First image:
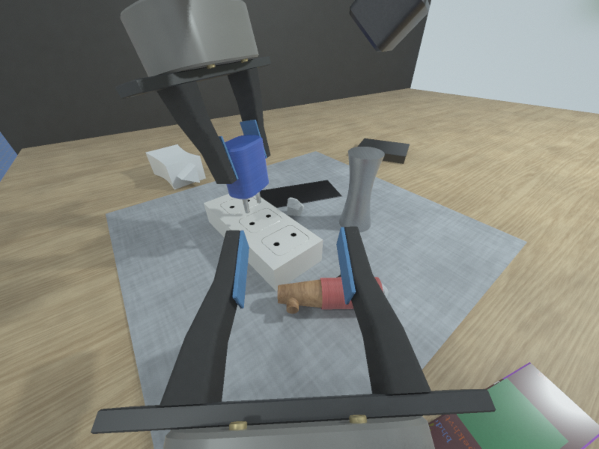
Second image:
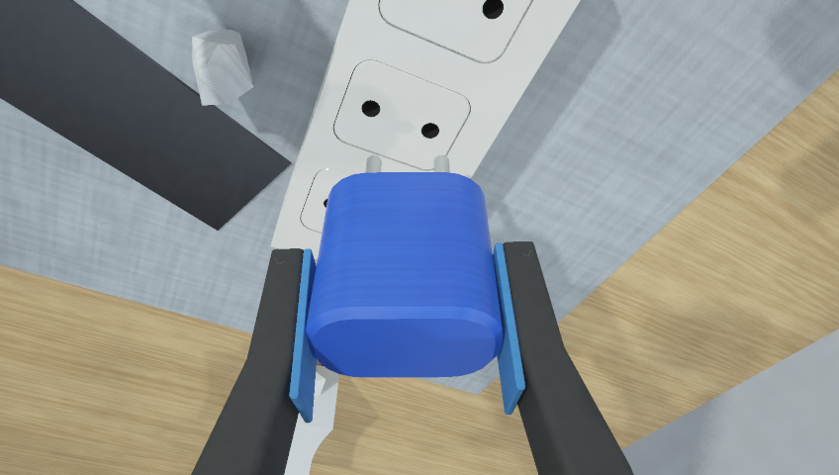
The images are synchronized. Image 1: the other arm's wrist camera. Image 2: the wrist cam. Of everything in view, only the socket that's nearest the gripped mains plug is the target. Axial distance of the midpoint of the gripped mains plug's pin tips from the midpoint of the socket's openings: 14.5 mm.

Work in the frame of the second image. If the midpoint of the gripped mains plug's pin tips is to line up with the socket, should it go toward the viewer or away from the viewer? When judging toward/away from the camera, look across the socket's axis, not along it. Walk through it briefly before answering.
The second image: tip at (407, 160), socket at (401, 119)
The first image: tip at (253, 207), socket at (260, 219)
Let g be the gap along the axis, d the offset away from the second image's camera, and s the offset to the right in the second image
s ≈ 2.3 mm
In the second image it looks 11.0 mm out along the axis: 0.51 g + 0.86 d - 0.01 s = 11.0
In the first image it looks 12.4 mm out along the axis: 0.81 g + 0.37 d - 0.44 s = 12.4
Solving: g = 14.7 mm, d = 4.1 mm
Final answer: toward
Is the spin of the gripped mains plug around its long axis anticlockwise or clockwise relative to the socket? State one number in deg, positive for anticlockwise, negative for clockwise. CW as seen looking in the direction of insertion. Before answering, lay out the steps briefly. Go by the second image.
Across its tip, its midline runs from (366, 160) to (448, 160)
Matched to the socket, that would run from (369, 147) to (444, 172)
So it's rolled about 23° anticlockwise
Final answer: 23
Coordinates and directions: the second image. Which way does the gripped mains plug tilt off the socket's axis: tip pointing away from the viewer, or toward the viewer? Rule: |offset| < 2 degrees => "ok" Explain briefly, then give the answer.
Tip at (407, 160)
50 mm back along its center line: (405, 304)
If it were straight, that would be at (405, 295)
The difference has a component of 9.5 px away from the viewer
At about 3.0 px/mm, that's 9.5 / 3.0 = 3.2 mm
Its back end leans asin(3.2 / 50) = 4° that way, so its tip points toward the viewer
Final answer: toward
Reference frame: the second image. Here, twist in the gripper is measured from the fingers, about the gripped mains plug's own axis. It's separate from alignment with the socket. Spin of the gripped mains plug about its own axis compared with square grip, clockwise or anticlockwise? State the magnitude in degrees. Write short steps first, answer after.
Across its tip, its midline runs from (366, 160) to (448, 160)
Square in the fingers, that would run from (366, 160) to (448, 160)
So it's rolled about 0°
Final answer: 0 degrees
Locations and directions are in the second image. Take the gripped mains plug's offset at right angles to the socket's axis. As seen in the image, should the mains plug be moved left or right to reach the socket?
Left
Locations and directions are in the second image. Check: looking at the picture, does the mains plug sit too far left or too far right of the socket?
Too far right
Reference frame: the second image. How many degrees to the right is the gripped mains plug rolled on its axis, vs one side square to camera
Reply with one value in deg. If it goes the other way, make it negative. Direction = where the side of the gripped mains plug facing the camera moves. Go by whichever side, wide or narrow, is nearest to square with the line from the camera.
-2
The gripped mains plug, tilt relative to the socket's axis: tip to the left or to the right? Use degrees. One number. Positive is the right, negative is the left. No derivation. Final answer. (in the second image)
0
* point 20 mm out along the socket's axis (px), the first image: (258, 202)
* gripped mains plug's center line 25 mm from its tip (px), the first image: (248, 183)
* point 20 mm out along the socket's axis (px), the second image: (399, 158)
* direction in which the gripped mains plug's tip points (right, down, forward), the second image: [0.00, -0.73, 0.68]
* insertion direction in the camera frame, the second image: [-0.01, -0.68, 0.73]
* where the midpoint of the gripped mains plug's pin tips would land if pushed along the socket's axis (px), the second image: (408, 132)
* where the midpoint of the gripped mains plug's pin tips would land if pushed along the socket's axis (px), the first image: (255, 219)
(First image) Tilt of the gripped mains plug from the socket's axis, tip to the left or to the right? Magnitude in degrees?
3 degrees right
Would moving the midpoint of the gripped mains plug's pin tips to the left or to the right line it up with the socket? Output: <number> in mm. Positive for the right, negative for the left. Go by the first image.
4.7
